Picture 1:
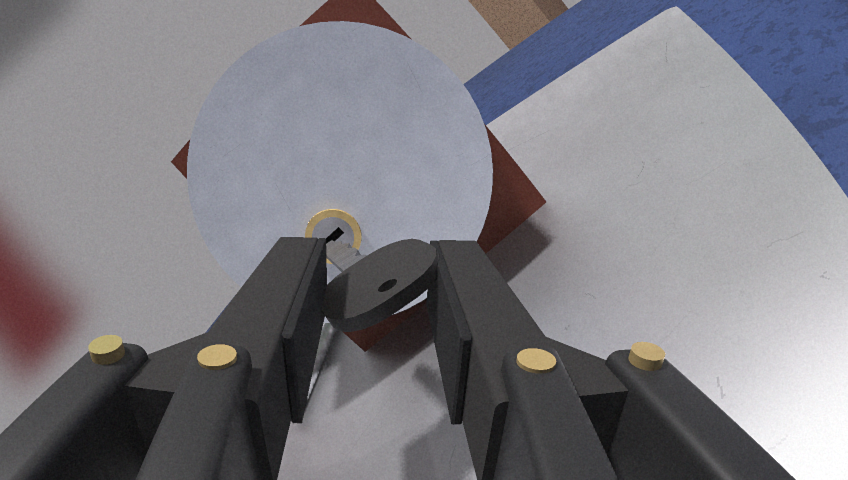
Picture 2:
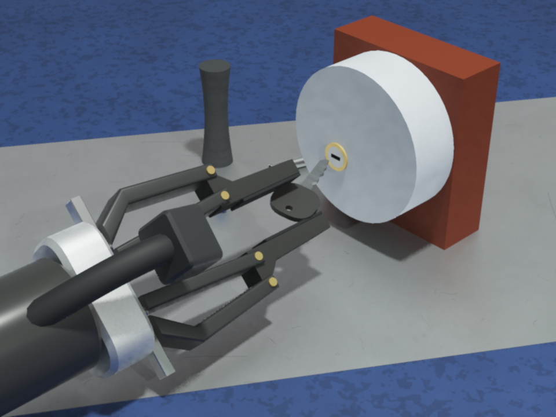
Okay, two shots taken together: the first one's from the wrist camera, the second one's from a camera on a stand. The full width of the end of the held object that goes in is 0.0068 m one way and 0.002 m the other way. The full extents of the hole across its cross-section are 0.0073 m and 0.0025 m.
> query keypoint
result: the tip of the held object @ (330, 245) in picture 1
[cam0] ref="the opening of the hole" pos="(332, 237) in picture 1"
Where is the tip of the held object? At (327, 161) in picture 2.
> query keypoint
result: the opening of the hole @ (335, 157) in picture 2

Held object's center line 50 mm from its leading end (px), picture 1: (392, 293)
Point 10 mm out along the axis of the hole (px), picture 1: (329, 248)
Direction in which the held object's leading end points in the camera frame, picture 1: [-0.41, -0.17, 0.90]
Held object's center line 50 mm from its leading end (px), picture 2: (288, 210)
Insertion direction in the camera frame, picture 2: [0.73, -0.36, 0.58]
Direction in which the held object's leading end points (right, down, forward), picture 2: [0.45, -0.57, 0.69]
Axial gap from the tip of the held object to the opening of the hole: 6.8 mm
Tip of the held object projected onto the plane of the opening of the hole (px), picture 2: (335, 157)
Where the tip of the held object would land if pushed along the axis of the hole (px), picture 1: (332, 237)
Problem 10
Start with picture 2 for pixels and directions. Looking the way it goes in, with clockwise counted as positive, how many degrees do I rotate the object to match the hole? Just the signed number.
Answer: -14.9
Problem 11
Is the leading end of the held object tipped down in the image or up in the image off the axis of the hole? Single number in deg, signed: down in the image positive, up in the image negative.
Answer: -17.9
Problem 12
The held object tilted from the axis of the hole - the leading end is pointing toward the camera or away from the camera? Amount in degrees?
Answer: Away, 11.1 deg
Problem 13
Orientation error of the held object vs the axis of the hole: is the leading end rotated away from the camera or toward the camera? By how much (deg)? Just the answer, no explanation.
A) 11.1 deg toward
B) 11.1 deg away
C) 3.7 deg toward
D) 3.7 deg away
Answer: B
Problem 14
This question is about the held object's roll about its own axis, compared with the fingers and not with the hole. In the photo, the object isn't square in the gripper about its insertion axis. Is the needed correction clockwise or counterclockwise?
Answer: Clockwise
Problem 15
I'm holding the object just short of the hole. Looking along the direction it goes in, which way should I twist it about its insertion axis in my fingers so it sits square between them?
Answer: Clockwise
